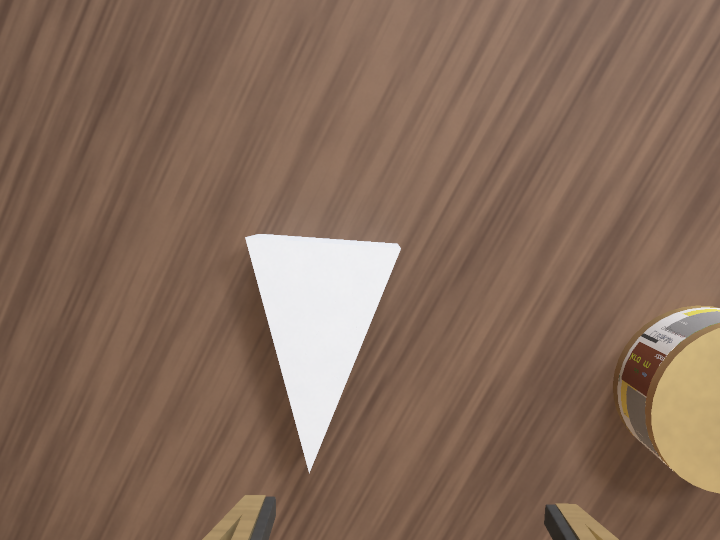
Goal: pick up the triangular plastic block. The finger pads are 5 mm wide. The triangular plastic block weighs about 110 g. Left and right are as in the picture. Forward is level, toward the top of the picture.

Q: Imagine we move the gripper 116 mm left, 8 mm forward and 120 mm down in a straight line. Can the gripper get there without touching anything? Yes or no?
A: Yes
